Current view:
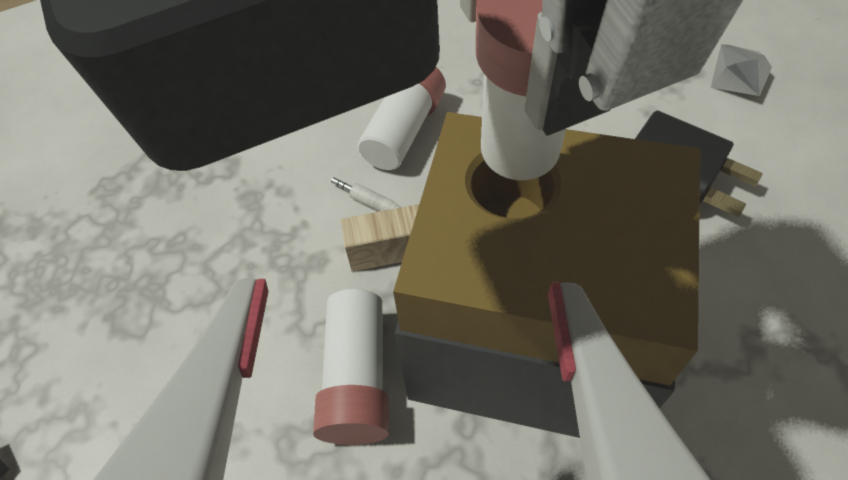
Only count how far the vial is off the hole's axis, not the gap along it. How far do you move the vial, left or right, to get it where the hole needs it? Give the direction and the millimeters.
1.1 mm left
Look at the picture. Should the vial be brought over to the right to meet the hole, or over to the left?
left
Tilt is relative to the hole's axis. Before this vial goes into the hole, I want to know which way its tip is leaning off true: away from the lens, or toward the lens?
Away from the lens
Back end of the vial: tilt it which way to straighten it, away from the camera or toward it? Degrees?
Away from the camera, 7.8°
